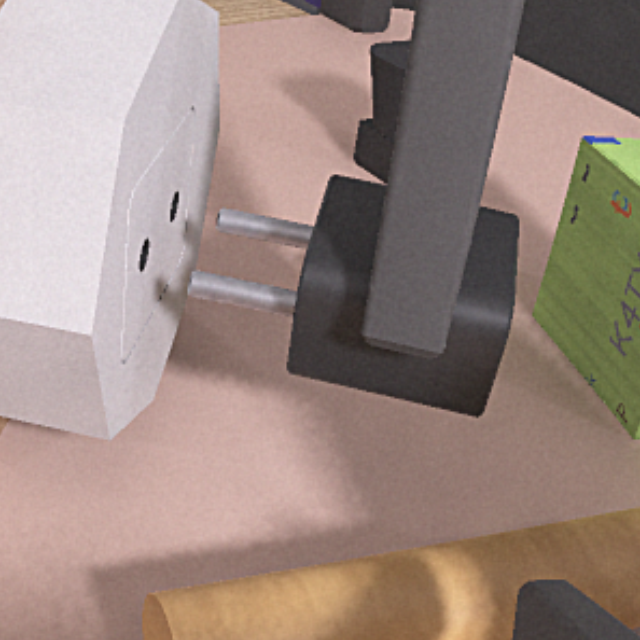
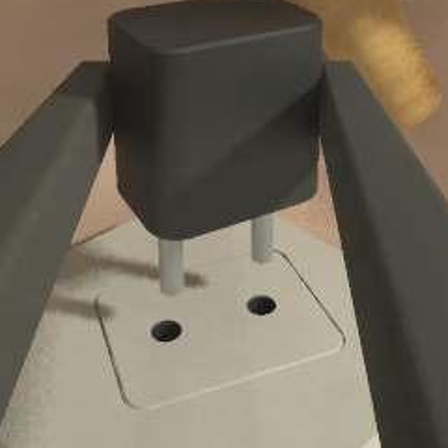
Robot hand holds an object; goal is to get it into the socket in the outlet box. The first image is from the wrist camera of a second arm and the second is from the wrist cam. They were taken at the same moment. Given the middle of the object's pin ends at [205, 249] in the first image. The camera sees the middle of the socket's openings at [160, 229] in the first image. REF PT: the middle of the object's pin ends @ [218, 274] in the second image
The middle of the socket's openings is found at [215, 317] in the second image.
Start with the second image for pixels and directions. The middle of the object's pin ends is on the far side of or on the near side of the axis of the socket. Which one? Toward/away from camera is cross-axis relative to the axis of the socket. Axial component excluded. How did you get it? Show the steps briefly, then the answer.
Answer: The second image: tip at [218, 274], socket at [215, 317]
The first image: tip at [205, 249], socket at [160, 229]
Let g be the gap along the axis, d the offset away from the second image's camera, and s the offset to the right in the second image
s ≈ 0.8 mm
In the second image it looks 7.6 mm out along the axis: 0.77 g + 0.64 d = 7.6
In the first image it looks 2.0 mm across the axis (down is positive): 0.98 d + 0.17 s = 2.0
Solving: g = 8.3 mm, d = 1.9 mm
Answer: Far side
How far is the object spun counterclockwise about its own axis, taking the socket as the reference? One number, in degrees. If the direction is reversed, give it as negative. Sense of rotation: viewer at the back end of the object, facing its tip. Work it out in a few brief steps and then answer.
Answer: Across its tip, its midline runs from [161, 294] to [271, 255]
Matched to the socket, that would run from [158, 288] to [275, 259]
So it's rolled about 8° counterclockwise
Answer: 8
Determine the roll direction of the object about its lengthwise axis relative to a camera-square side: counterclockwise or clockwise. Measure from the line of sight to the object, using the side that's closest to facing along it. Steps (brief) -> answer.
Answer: Across its tip, its midline runs from [161, 294] to [271, 255]
Square to the camera, that would run from [156, 275] to [279, 272]
So it's rolled about 27° counterclockwise
Answer: Counterclockwise
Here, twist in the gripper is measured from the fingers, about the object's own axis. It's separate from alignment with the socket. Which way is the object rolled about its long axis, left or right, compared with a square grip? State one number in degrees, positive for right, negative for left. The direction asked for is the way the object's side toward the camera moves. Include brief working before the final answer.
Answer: Across its tip, its midline runs from [161, 294] to [271, 255]
Square in the fingers, that would run from [157, 274] to [280, 274]
So it's rolled about 30° right
Answer: 30
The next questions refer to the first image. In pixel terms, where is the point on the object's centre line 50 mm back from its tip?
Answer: [496, 313]
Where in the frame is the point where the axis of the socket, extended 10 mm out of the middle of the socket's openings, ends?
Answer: [217, 240]
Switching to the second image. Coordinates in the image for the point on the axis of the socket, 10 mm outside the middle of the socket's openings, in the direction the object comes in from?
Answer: [214, 272]
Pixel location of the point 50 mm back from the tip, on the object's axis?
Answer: [214, 20]
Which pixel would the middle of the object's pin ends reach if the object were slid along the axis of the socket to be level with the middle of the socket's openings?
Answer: [219, 311]
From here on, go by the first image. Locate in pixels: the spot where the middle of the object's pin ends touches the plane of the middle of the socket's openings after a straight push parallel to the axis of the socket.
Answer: [157, 240]
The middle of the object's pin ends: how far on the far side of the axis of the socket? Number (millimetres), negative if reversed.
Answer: -0.5
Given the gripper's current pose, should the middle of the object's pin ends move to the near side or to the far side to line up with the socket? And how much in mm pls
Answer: Far side, 0.5 mm
